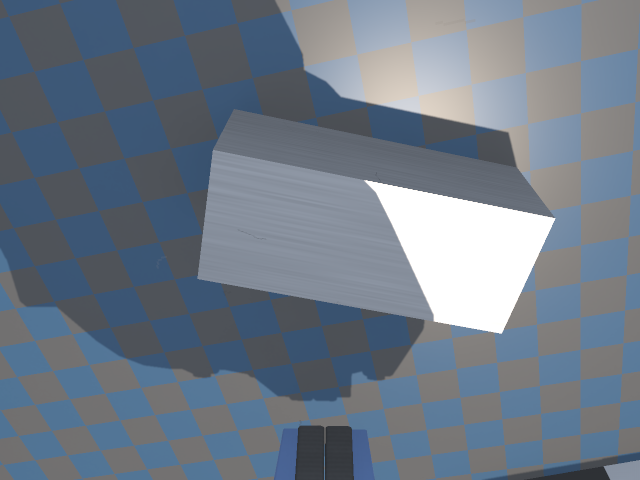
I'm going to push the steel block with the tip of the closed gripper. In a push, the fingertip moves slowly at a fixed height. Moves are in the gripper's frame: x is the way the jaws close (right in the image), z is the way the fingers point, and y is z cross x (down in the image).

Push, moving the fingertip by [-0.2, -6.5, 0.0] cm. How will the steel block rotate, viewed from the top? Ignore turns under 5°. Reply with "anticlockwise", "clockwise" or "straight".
clockwise

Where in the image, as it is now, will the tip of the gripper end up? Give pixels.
[314, 200]

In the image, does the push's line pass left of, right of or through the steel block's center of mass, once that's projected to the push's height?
Left of it
